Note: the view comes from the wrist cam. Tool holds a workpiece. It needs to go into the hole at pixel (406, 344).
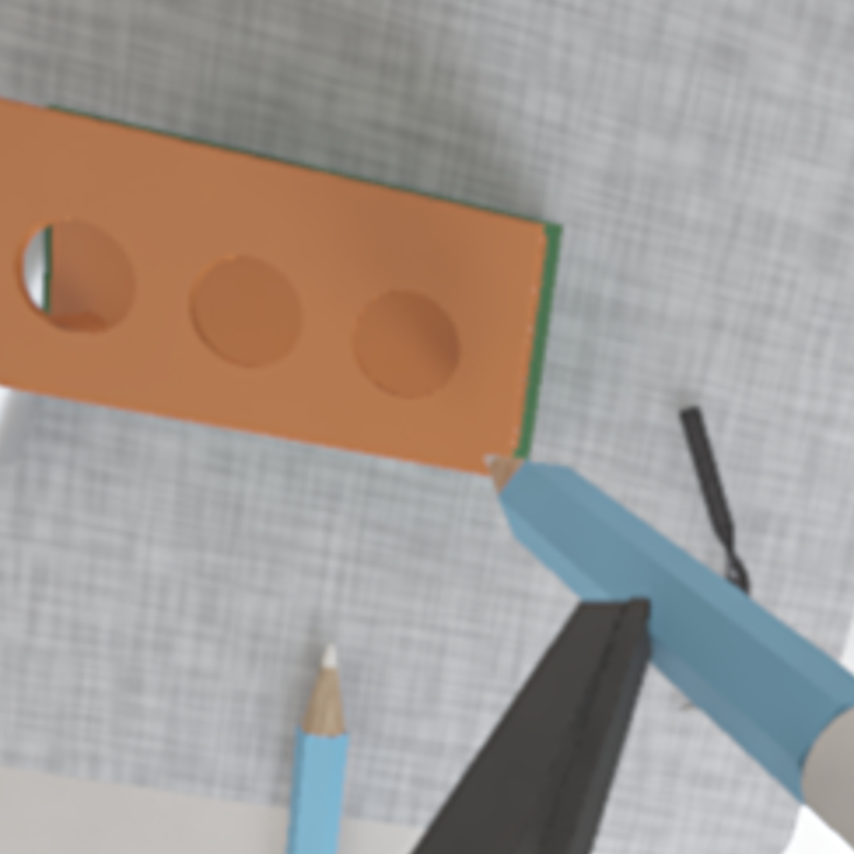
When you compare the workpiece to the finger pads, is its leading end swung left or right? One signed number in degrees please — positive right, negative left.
-34
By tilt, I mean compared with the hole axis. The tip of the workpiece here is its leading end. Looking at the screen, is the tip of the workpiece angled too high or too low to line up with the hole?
Too high
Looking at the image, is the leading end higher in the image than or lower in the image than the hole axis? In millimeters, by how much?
13.8 mm lower
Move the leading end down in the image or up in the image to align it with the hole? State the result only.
up
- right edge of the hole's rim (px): (459, 344)
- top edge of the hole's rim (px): (400, 290)
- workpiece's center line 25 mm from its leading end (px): (557, 515)
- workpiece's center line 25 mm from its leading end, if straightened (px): (476, 487)
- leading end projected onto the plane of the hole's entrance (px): (492, 451)
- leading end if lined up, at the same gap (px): (399, 347)
